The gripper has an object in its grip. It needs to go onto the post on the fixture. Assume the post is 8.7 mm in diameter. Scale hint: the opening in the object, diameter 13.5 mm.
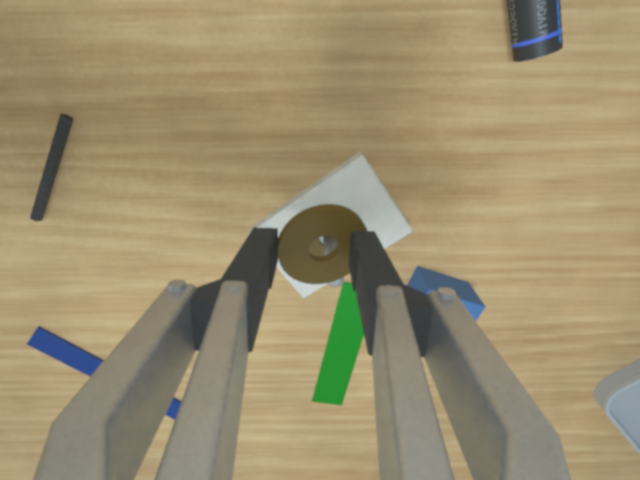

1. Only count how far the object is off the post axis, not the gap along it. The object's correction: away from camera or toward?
Away from the camera.
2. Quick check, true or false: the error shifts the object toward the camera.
True
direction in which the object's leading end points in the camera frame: [-0.23, -0.58, 0.78]
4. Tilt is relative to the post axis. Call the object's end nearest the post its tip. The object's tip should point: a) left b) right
b
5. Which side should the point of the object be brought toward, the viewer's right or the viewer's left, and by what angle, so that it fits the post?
The viewer's right, 11°
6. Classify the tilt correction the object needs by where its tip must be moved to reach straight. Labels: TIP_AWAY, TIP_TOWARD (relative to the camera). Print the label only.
TIP_AWAY
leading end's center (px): (322,243)
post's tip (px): (334,281)
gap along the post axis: 6.5 mm
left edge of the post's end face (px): (329,282)
